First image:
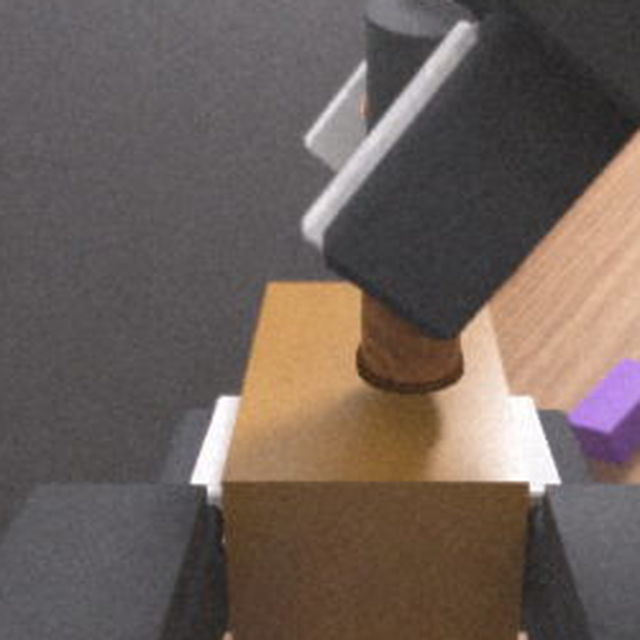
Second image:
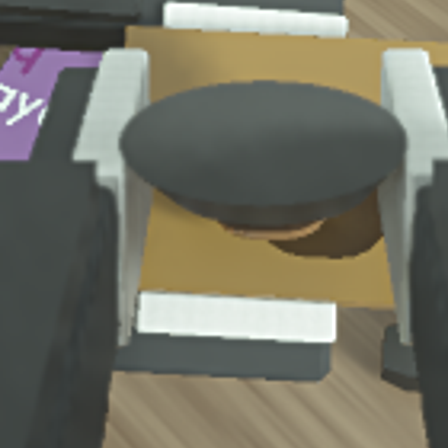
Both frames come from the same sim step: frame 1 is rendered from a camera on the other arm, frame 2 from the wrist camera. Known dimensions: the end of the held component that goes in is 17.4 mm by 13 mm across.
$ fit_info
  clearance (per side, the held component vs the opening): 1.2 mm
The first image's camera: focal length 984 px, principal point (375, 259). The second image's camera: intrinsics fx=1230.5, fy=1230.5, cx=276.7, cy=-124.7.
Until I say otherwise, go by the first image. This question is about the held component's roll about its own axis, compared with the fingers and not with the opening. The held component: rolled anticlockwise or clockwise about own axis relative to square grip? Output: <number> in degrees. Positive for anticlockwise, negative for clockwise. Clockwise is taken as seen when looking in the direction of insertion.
0

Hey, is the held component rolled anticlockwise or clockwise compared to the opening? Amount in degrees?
Anticlockwise, 3 deg

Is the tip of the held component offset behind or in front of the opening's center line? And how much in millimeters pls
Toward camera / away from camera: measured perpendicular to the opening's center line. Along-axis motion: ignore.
In front, 7.3 mm

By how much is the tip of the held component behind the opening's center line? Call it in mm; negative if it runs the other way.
-7.3
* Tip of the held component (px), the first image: (409, 350)
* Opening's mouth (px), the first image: (409, 358)
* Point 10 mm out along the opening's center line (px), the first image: (410, 296)
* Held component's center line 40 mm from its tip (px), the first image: (417, 55)
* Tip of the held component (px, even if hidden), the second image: (270, 189)
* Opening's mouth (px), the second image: (322, 199)
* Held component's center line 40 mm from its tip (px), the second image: (264, 148)
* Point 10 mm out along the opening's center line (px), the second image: (325, 191)
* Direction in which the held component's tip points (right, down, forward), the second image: [0.01, 0.35, 0.94]
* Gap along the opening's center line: 5.2 mm
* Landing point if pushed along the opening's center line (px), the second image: (270, 193)
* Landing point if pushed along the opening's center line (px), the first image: (408, 384)
